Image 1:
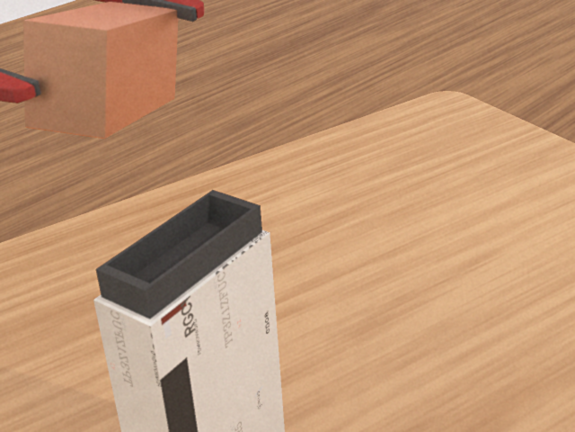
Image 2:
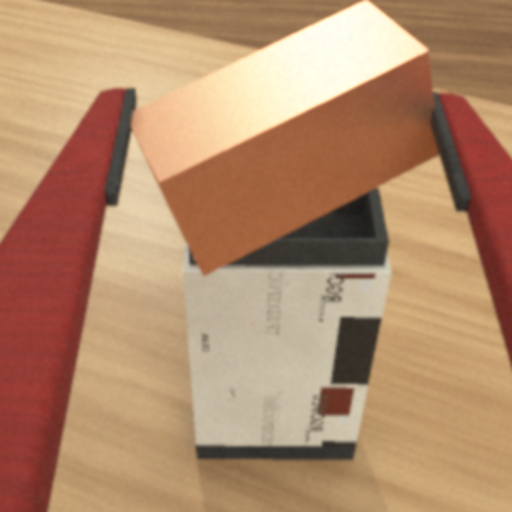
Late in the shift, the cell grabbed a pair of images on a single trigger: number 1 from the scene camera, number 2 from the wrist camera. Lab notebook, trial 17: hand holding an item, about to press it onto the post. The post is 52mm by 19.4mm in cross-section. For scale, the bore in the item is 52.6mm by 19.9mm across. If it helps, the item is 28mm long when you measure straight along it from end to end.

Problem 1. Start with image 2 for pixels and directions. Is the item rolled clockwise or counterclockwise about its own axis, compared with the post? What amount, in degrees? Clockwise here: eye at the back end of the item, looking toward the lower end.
Counterclockwise, 23°
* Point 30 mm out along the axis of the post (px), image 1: [169, 145]
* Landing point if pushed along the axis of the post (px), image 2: [293, 284]

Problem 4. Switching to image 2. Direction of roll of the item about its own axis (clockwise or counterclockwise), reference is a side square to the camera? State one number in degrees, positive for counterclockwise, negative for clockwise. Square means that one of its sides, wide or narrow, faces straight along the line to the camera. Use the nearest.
15
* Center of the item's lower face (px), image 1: [106, 112]

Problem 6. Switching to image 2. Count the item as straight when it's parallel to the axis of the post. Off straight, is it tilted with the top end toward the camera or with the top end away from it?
Top toward

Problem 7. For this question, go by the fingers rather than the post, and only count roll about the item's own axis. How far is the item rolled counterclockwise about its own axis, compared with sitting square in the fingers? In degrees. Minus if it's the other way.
24
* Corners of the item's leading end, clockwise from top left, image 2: [168, 207], [383, 100], [440, 155], [203, 277]
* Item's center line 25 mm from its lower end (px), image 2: [274, 95]
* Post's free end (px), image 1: [181, 235]
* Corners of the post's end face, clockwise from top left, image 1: [95, 269], [212, 189], [260, 205], [145, 290]
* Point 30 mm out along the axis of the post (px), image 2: [291, 129]
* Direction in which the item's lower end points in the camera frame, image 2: [0.26, 0.73, 0.63]

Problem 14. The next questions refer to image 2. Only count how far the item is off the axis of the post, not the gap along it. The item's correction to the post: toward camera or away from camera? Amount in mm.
Away from camera, 23.0 mm.
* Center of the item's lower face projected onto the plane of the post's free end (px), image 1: [125, 215]
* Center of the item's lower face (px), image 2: [300, 182]

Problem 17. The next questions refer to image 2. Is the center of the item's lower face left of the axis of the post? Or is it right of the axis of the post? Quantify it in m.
Right, 0.0028 m

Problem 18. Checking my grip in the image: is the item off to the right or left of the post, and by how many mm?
Right, 2.8 mm
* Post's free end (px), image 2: [286, 213]
